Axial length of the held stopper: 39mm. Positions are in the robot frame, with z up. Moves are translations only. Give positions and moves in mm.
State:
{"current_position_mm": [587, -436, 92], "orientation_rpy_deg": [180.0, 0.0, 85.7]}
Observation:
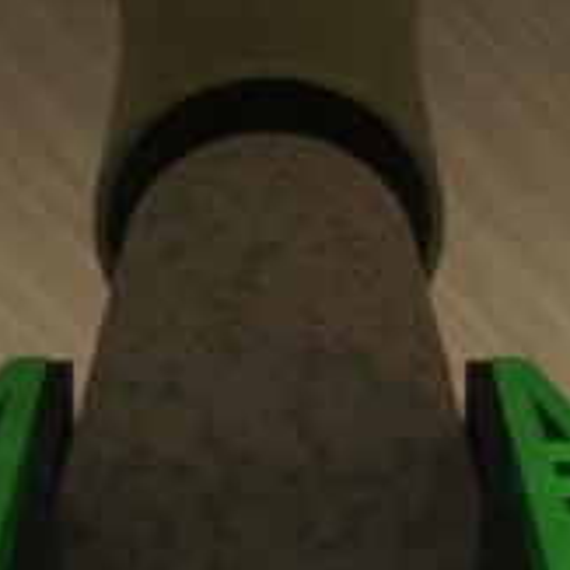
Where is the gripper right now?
[587, -436, 92]
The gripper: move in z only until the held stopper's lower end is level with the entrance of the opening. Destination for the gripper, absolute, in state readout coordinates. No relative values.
[587, -436, 90]
